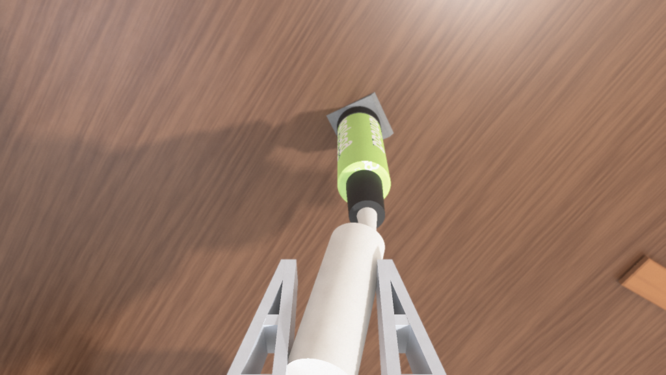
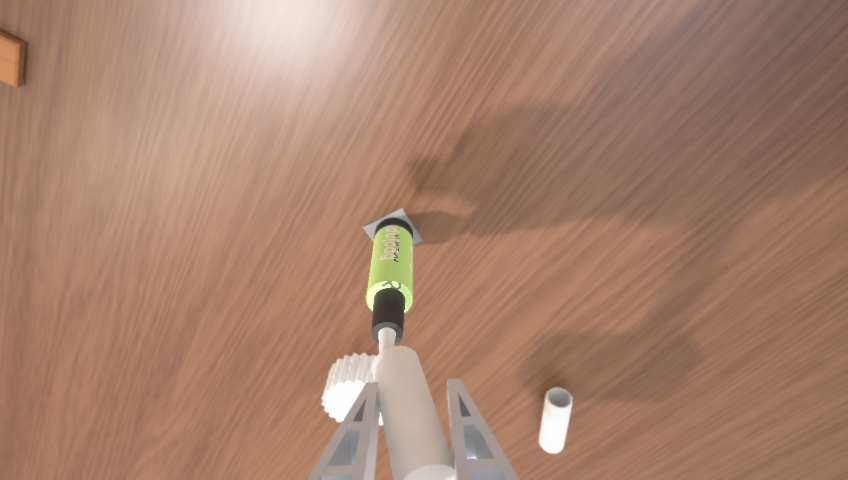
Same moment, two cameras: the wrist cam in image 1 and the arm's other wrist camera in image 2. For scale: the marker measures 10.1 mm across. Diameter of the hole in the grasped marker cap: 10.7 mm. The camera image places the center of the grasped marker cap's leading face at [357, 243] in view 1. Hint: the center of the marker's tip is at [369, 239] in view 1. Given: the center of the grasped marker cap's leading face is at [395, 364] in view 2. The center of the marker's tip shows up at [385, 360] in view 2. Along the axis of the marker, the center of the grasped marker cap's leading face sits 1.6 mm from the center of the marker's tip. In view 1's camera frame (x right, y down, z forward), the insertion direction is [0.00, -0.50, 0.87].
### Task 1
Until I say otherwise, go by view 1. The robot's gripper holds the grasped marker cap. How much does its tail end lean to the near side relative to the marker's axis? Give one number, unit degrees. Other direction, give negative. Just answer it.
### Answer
-4
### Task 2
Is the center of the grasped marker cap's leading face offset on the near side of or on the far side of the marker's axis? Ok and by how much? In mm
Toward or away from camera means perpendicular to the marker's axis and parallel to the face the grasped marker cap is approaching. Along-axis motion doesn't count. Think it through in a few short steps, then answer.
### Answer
View 1: leading end at [357, 243], marker at [369, 239]
View 2: leading end at [395, 364], marker at [385, 360]
Let g be the gap along the axis, d the offset away from view 1's camera, and s the offset to the right in view 1
s ≈ -2.7 mm
In view 1 it looks 0.6 mm out along the axis: 0.59 g + 0.81 d + 0.02 s = 0.6
In view 2 it looks 0.9 mm out along the axis: 0.72 g - 0.67 d + 0.15 s = 0.9
Solving: g = 1.5 mm, d = -0.3 mm
Answer: near side, 0.3 mm
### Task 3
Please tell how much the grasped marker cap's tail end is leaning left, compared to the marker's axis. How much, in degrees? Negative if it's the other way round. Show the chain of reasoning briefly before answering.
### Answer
Leading end at [357, 243]
30 mm back along its center line: [327, 350]
If it were straight, that would be at [363, 343]
The difference has a component of 37.0 px left
At about 5.52 px/mm, that's 37.0 / 5.52 = 6.7 mm
Its tail end leans asin(6.7 / 30) = 13° that way, so its leading end points right
Answer: 13
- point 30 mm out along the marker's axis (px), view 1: [378, 337]
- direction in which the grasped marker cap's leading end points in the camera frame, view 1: [0.22, -0.56, 0.80]
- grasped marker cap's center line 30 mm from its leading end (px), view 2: [420, 458]
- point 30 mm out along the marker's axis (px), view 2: [378, 465]
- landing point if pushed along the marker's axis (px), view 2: [395, 359]
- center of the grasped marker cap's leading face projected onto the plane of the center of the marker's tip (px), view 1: [357, 239]
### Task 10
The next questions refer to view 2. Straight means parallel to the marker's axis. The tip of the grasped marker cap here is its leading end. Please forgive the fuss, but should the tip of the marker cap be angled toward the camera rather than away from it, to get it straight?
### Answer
Yes
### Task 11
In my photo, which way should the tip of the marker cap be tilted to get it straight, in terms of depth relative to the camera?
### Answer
Toward the camera
